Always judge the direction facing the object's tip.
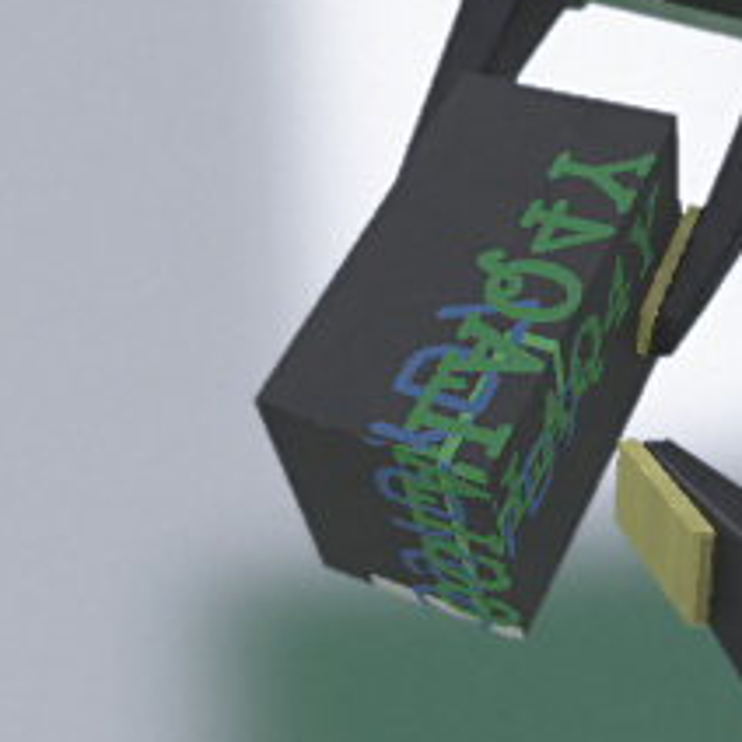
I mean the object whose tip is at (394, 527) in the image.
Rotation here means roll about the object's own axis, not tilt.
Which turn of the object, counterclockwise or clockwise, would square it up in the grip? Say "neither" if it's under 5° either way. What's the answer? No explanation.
Clockwise

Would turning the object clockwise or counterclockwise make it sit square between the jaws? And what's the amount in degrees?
Clockwise, 8°
